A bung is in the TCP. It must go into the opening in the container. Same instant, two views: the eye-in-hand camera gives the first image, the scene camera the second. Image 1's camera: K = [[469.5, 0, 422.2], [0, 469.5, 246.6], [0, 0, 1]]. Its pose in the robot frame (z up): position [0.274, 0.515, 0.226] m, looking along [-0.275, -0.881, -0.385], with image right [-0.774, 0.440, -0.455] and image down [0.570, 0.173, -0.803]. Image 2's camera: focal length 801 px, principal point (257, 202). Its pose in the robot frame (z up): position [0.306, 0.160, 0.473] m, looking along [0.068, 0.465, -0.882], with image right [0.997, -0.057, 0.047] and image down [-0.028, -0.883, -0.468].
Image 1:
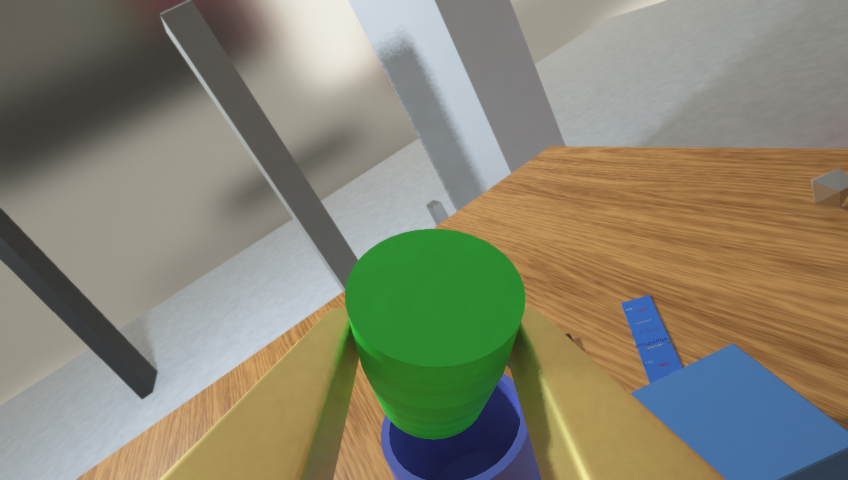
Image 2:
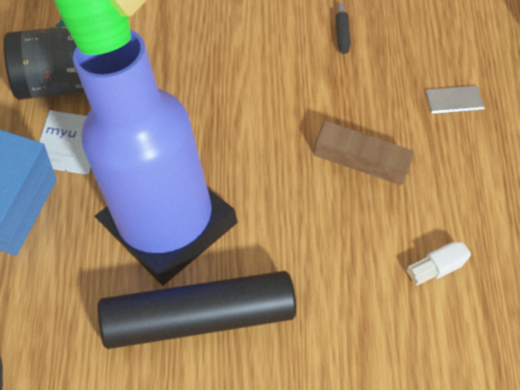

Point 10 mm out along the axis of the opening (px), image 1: (443, 391)
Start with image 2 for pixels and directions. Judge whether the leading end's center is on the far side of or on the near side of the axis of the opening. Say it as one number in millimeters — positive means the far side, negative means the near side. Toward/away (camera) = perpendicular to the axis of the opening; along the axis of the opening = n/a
-4.1
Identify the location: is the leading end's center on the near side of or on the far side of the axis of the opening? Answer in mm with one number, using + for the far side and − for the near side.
-4.1
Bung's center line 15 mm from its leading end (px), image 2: (95, 14)
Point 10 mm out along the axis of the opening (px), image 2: (103, 36)
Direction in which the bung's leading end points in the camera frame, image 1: [0.00, 0.72, 0.69]
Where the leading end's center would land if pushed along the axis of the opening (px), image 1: (441, 411)
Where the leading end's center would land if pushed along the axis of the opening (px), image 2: (110, 57)
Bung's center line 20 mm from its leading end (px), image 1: (433, 338)
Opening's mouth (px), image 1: (453, 419)
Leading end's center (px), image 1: (432, 386)
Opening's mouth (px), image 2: (108, 51)
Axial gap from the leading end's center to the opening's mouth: 9.3 mm
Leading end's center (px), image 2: (105, 43)
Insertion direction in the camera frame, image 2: [0.11, 0.60, 0.79]
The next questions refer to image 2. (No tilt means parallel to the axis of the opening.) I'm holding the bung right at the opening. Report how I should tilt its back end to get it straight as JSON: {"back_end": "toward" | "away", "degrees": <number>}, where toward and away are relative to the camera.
{"back_end": "toward", "degrees": 20}
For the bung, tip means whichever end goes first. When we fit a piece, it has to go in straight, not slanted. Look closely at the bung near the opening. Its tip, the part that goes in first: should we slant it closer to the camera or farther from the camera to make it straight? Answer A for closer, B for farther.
B
